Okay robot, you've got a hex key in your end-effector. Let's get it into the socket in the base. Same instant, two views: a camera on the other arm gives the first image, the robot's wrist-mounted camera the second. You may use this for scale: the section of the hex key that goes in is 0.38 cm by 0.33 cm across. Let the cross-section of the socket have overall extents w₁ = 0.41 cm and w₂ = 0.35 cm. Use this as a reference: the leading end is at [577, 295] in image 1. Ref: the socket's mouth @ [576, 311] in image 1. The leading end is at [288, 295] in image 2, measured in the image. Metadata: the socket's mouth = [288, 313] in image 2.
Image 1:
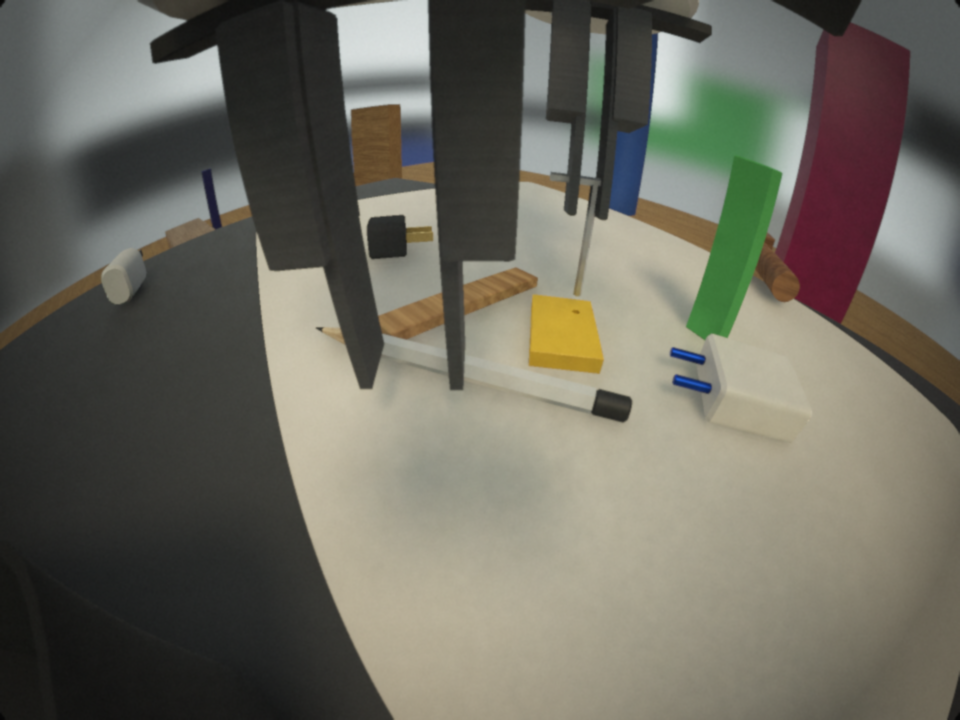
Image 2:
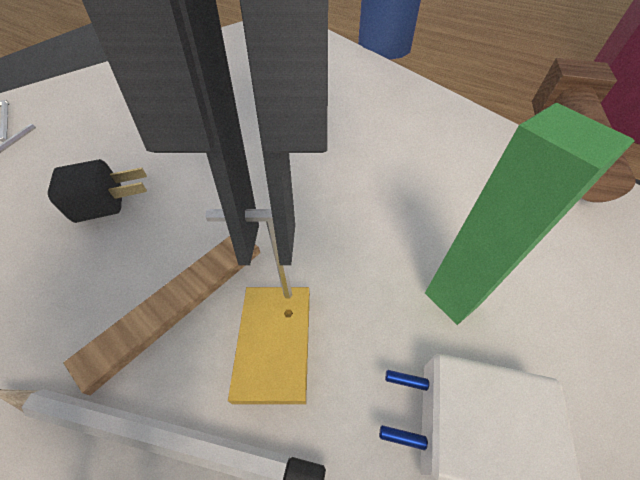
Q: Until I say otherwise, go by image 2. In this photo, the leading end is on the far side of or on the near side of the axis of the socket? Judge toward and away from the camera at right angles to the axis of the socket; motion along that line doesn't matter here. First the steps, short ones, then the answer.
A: Image 2: leading end at [288, 295], socket at [288, 313]
Image 1: leading end at [577, 295], socket at [576, 311]
Let g be the gap along the axis, d the offset away from image 2's camera, and s the offset to the right in image 2
s ≈ 1.6 mm
In image 2 it looks 7.4 mm out along the axis: 0.4 g + 0.92 d - 0.01 s = 7.4
In image 1 it looks 7.7 mm out along the axis: 0.88 g + 0.43 d + 0.21 s = 7.7
Solving: g = 5.6 mm, d = 5.6 mm
Final answer: far side
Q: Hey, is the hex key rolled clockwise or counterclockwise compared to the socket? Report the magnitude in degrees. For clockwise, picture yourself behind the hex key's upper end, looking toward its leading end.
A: Hard to tell from this view: somewhere between 18° clockwise and 10° counterclockwise. A closer look or another angle would help.
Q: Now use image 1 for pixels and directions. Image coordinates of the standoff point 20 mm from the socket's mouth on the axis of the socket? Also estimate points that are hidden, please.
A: [583, 272]
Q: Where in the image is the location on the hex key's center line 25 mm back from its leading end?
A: [585, 244]
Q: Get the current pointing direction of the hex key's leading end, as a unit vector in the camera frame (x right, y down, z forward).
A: [-0.03, 0.79, 0.61]
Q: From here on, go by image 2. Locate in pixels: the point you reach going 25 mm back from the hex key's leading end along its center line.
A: [281, 265]
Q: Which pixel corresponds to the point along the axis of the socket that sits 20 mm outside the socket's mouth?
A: [283, 292]
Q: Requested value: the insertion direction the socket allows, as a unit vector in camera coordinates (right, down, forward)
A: [0.00, 0.59, 0.81]
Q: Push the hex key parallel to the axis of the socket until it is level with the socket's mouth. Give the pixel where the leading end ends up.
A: [289, 301]
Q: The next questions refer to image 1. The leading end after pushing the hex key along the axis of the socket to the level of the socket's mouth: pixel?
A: [575, 305]
